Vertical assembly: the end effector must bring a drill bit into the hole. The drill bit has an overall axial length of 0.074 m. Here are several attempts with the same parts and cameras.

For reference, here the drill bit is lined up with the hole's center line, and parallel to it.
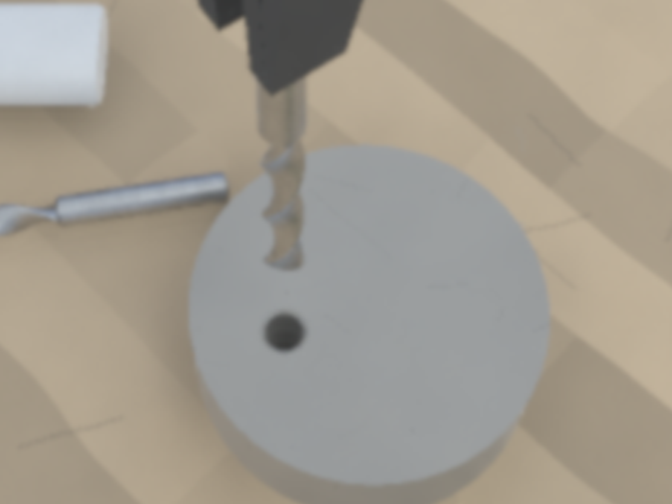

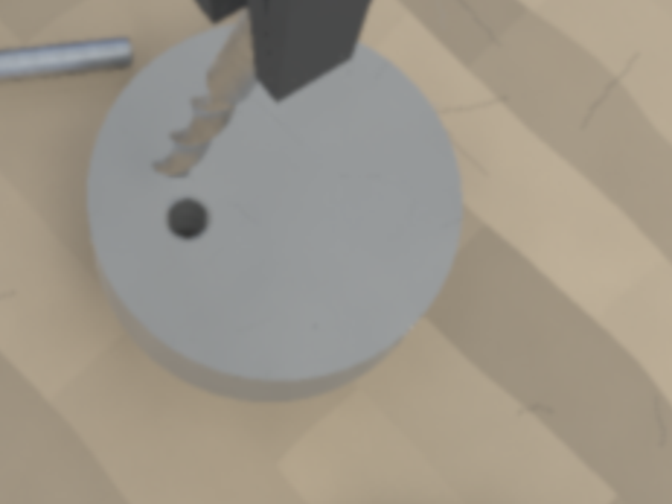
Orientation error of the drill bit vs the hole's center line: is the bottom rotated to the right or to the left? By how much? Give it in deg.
left, 10 deg
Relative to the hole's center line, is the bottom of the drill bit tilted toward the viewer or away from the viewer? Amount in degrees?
away, 3 deg
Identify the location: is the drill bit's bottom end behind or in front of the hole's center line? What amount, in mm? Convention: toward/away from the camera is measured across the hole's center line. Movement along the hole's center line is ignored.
behind, 4 mm
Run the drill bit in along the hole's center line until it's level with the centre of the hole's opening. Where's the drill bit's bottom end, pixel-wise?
(170, 192)
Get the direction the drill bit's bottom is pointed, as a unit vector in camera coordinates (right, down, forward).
[-0.26, 0.32, 0.91]
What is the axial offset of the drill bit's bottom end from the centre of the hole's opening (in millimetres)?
12 mm

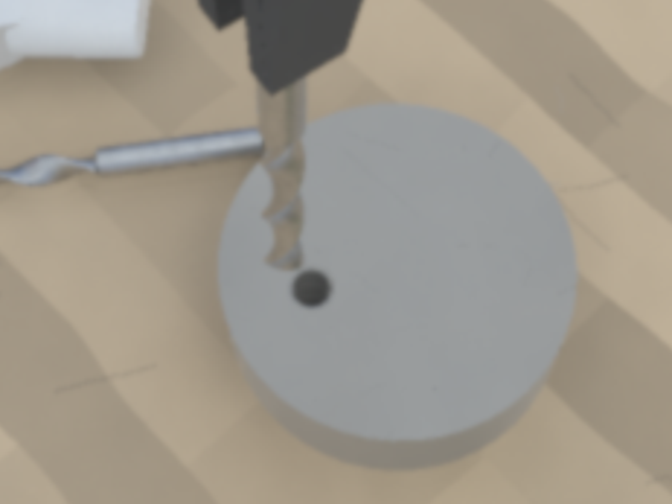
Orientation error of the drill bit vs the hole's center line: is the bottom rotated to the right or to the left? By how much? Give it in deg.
left, 3 deg
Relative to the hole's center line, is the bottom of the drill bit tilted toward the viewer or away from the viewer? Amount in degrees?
toward, 2 deg
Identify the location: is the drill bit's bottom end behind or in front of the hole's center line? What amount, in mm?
in front, 6 mm
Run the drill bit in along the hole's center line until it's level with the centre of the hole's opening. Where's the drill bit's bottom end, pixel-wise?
(291, 322)
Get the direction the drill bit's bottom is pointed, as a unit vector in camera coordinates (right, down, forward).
[0.00, 0.52, 0.85]
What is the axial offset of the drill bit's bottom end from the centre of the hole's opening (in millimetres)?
28 mm

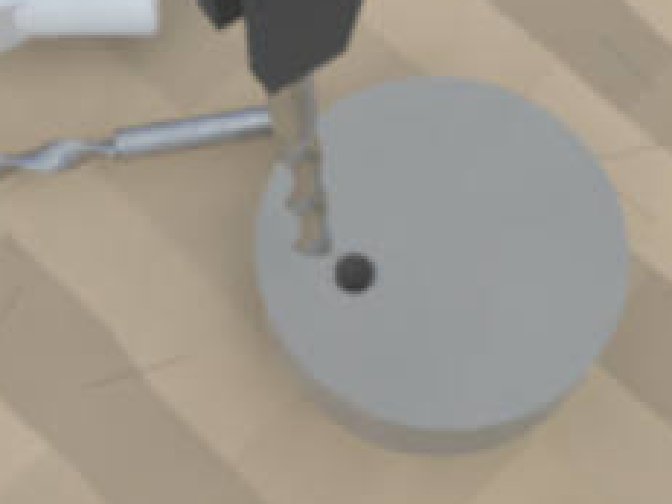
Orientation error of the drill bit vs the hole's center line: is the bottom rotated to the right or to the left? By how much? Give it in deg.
right, 2 deg
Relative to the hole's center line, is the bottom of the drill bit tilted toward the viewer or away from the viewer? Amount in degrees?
toward, 3 deg
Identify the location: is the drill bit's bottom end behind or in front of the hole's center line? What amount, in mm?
in front, 2 mm
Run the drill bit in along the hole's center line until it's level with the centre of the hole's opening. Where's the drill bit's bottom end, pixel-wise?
(313, 285)
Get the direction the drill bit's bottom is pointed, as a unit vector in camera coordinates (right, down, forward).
[0.07, 0.49, 0.87]
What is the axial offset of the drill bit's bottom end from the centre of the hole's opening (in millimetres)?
18 mm

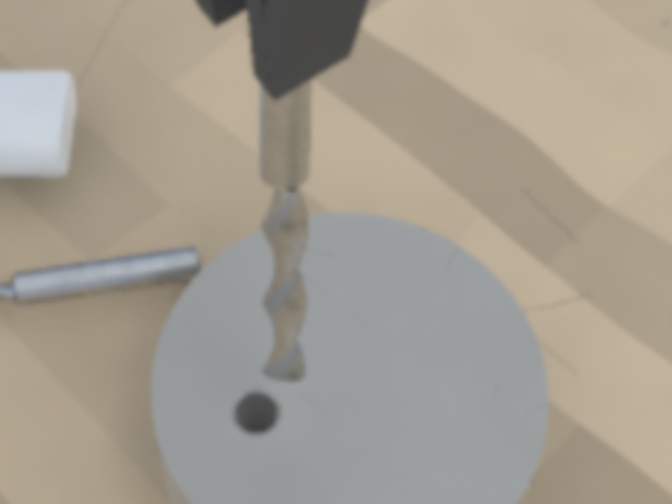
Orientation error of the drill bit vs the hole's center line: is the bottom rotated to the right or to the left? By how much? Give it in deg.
left, 1 deg
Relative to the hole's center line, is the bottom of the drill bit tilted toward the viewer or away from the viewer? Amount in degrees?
toward, 10 deg
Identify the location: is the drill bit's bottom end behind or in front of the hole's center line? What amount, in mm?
in front, 2 mm
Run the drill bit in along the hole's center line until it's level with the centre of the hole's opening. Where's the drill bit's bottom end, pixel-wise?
(283, 423)
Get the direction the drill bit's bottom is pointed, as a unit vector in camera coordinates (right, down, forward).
[-0.01, 0.74, 0.67]
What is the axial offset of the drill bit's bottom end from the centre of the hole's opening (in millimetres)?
17 mm

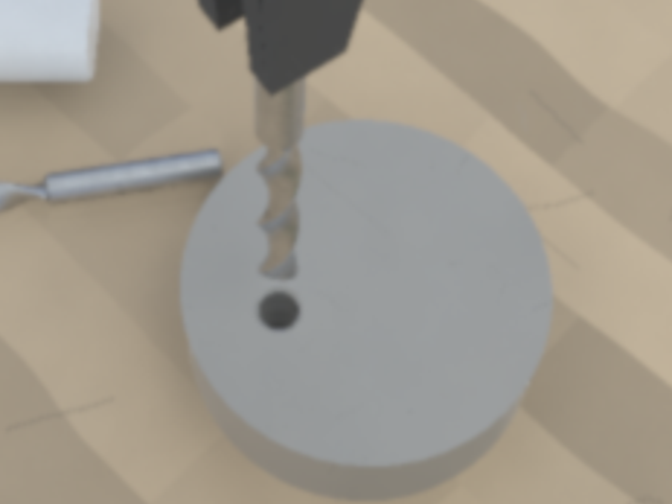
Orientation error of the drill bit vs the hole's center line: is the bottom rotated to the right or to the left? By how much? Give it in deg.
left, 1 deg
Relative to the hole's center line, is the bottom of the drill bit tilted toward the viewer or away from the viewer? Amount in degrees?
toward, 1 deg
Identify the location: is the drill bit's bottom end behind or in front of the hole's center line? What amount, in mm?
in front, 2 mm
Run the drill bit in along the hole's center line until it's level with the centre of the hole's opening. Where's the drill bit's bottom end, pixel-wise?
(278, 322)
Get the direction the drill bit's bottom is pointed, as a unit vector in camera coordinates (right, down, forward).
[-0.01, 0.55, 0.84]
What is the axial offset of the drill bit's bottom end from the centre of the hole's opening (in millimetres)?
20 mm

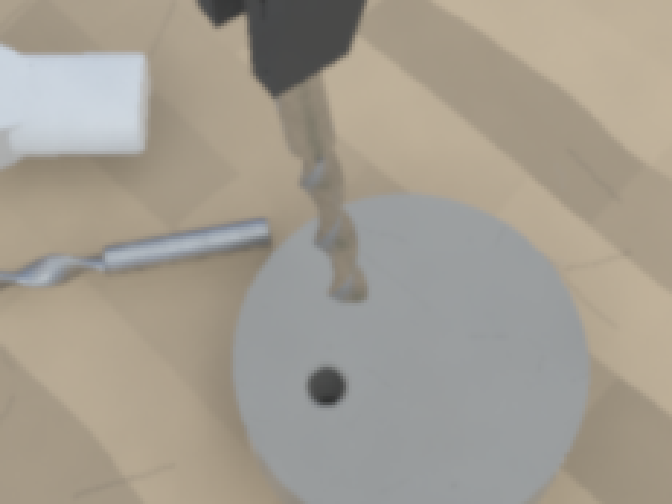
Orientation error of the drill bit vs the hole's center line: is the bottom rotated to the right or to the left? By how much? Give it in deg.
right, 5 deg
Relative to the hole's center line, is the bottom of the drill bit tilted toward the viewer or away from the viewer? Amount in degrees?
toward, 7 deg
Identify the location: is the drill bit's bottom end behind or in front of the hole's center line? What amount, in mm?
behind, 2 mm
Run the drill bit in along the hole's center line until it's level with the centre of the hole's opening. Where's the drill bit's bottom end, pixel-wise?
(351, 373)
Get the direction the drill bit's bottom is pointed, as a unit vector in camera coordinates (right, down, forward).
[0.15, 0.59, 0.80]
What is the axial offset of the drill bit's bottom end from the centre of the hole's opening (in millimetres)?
38 mm

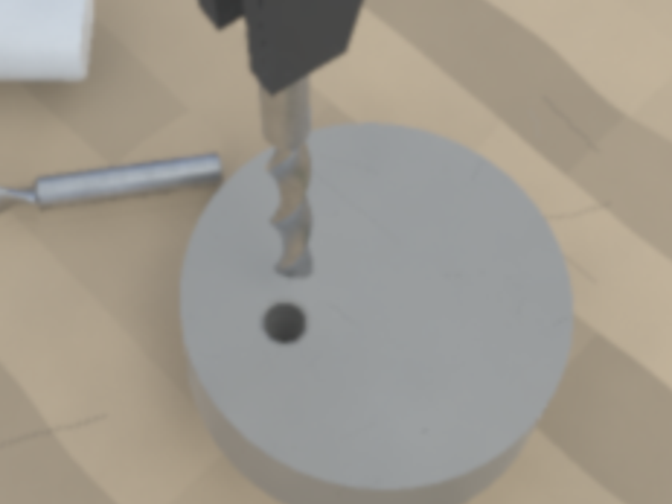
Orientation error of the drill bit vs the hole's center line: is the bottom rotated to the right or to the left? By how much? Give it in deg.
right, 3 deg
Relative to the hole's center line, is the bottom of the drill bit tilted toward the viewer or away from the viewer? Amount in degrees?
0 deg
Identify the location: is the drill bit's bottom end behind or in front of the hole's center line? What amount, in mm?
behind, 4 mm
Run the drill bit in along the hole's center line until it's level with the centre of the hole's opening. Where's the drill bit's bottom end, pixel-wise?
(291, 295)
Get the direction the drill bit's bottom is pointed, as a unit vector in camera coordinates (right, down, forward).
[0.02, 0.54, 0.84]
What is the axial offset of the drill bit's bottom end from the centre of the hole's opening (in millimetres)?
10 mm
